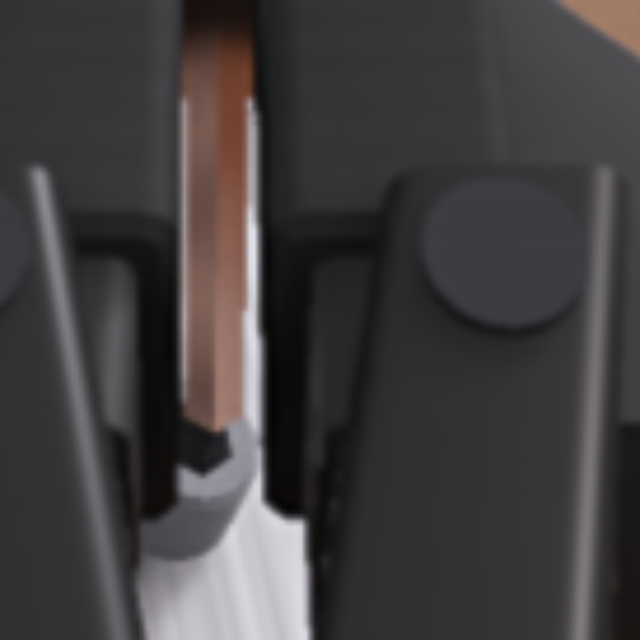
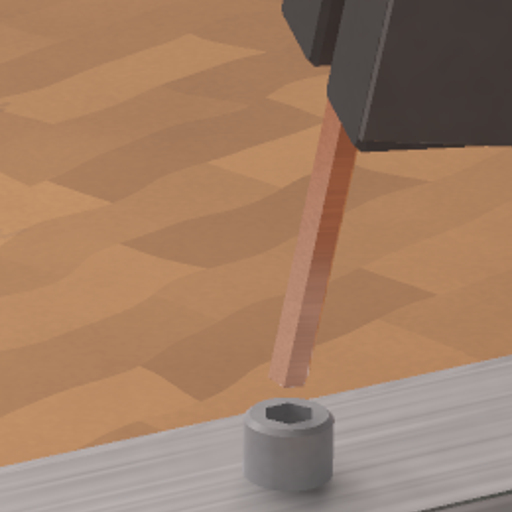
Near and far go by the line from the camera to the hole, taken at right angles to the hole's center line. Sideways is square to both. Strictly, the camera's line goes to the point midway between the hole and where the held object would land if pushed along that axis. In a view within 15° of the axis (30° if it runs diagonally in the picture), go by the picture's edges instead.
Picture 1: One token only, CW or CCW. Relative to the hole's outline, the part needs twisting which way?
CCW
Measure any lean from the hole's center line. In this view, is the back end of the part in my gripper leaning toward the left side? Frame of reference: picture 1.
Yes
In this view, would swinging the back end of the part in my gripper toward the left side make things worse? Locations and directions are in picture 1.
Yes
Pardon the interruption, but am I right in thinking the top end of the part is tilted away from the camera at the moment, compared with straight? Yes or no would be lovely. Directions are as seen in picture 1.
No
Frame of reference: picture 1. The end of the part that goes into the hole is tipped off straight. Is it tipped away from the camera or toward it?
away
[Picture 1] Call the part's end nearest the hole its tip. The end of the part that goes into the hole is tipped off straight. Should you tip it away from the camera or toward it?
toward
